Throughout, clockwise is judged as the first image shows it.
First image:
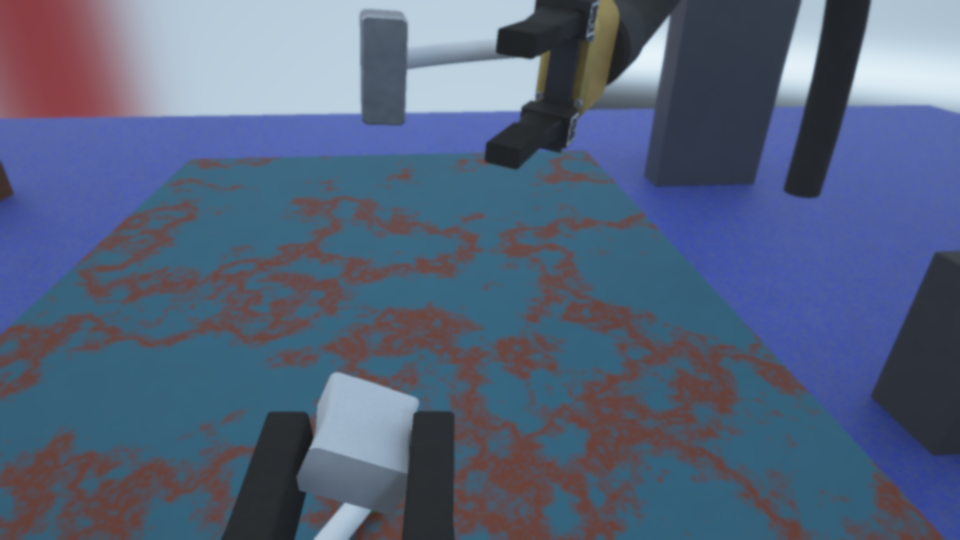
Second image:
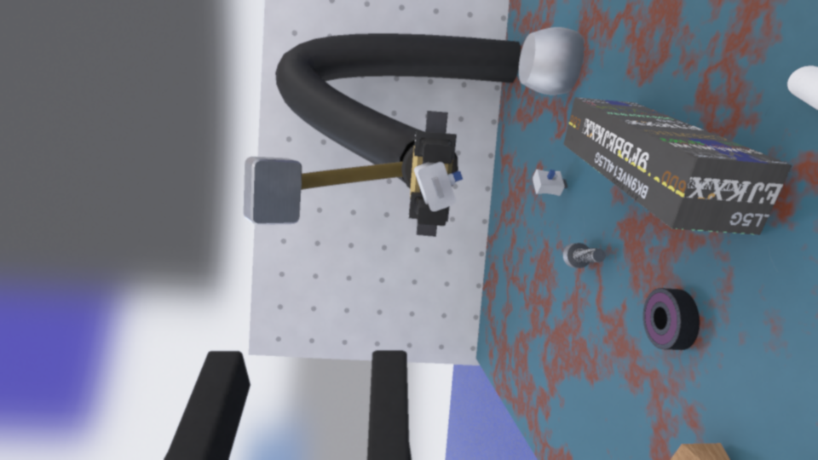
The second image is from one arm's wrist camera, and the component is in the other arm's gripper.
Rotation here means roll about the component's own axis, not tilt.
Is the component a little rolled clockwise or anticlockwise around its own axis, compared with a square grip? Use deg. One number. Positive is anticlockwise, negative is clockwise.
-24

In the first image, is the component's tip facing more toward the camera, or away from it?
Away

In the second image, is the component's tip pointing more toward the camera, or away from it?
Toward
